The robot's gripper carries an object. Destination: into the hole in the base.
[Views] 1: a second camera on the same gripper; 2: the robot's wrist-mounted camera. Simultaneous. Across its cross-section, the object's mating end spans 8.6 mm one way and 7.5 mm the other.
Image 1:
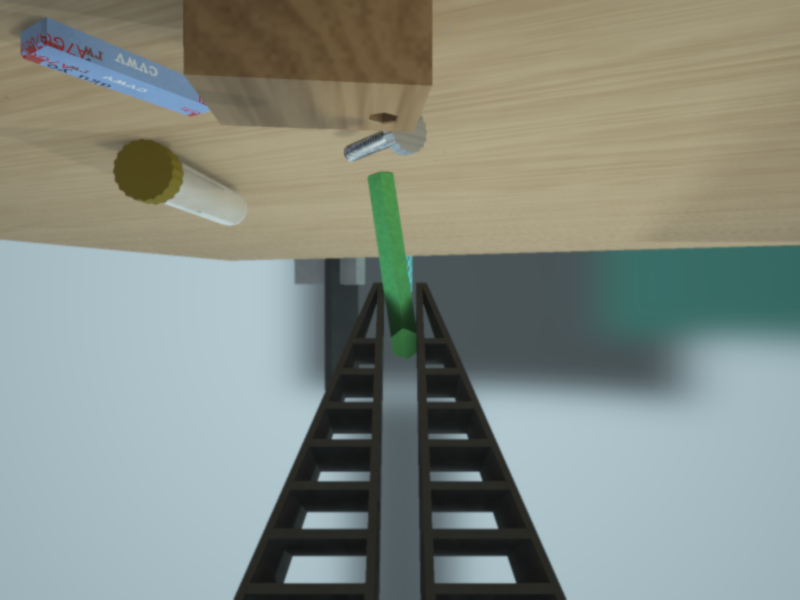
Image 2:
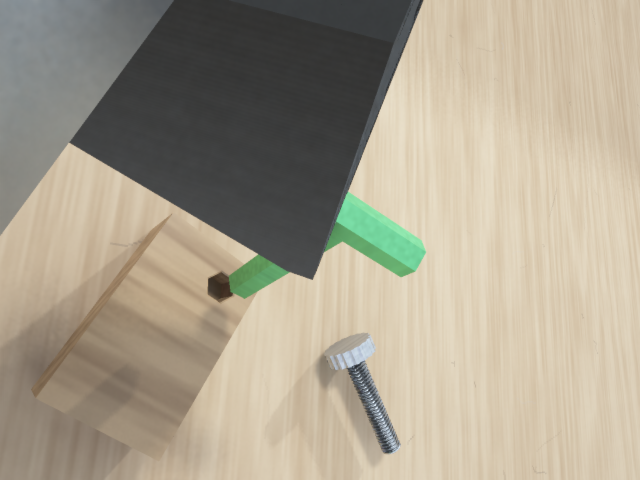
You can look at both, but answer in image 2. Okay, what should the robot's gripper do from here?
Swing the object's rear end 9.0 degrees down in the image and 2.5 degrees toward the camera, pivoting on its tip. Twist it 6.1 degrees clockwise, as seen from its rear end. Shift the object 1 mm up in the image and 1 mm away from the camera. Then push it straight in.
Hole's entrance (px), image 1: (383, 118)
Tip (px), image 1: (380, 175)
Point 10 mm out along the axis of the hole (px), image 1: (383, 153)
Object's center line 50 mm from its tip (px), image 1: (406, 348)
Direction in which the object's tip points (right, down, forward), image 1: [-0.15, -0.99, 0.06]
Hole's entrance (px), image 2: (221, 287)
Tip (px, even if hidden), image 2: (241, 283)
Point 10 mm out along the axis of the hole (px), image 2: (234, 283)
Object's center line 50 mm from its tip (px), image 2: (349, 213)
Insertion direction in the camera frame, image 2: [-0.54, 0.18, 0.82]
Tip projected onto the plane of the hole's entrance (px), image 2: (219, 289)
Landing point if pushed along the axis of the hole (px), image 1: (380, 118)
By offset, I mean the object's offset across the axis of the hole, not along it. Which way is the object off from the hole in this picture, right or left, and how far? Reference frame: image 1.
Left, 1 mm
